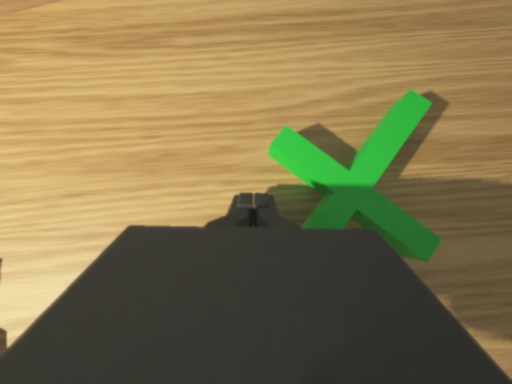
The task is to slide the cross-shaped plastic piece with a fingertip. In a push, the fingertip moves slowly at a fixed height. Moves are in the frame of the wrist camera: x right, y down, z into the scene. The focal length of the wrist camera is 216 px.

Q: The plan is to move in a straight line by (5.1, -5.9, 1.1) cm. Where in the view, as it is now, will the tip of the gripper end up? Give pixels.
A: (331, 119)

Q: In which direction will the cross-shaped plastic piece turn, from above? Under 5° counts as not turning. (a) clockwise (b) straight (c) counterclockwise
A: a
